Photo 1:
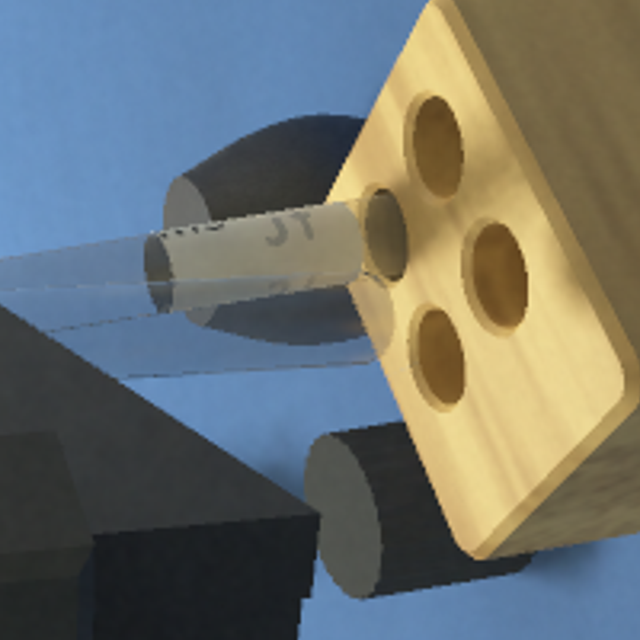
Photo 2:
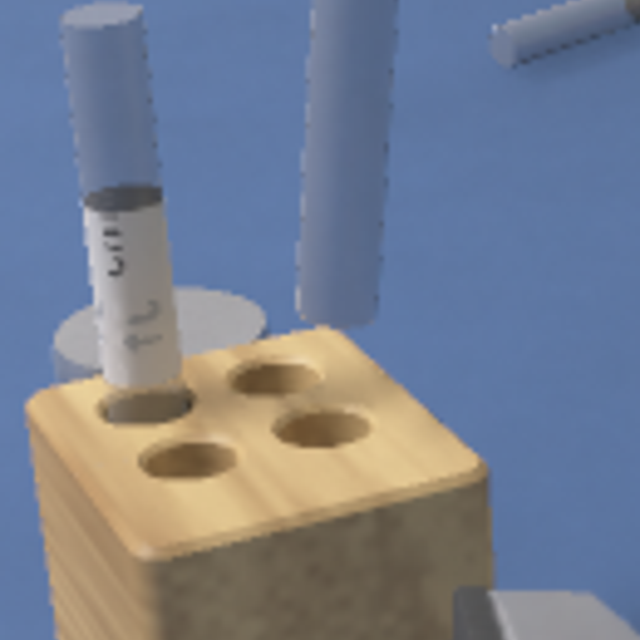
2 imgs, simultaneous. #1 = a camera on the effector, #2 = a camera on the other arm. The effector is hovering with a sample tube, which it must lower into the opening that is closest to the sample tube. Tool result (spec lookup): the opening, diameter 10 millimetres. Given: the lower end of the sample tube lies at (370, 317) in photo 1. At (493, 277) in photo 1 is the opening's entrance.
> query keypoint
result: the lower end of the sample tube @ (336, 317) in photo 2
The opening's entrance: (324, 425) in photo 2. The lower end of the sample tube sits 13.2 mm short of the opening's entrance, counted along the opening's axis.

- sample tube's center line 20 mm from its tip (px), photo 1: (163, 329)
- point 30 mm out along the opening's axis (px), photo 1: (178, 330)
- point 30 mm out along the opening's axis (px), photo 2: (302, 159)
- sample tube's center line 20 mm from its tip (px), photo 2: (347, 129)
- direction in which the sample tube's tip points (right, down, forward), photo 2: [-0.05, 0.93, 0.35]
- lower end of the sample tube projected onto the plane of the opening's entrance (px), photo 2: (345, 431)
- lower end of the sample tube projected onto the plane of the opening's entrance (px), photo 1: (510, 293)
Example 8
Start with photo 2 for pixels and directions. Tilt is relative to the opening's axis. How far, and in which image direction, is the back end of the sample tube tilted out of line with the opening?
8° to the right
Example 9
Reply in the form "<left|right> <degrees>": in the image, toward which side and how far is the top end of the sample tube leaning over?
right 8
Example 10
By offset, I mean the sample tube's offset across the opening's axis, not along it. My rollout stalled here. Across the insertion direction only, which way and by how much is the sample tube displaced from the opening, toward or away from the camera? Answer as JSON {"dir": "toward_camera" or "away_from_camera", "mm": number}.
{"dir": "toward_camera", "mm": 2}
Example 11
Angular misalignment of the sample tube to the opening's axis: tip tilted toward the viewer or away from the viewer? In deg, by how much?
5° toward
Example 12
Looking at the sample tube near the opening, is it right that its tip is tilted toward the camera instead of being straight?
Yes
